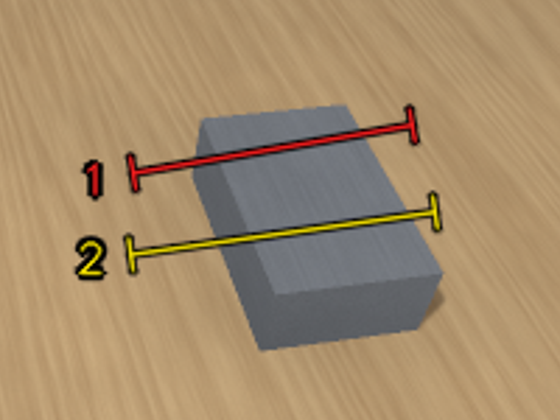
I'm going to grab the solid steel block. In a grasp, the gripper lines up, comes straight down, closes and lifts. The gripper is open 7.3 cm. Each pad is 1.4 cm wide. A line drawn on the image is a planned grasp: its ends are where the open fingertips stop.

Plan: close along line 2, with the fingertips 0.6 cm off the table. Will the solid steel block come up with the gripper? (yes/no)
yes
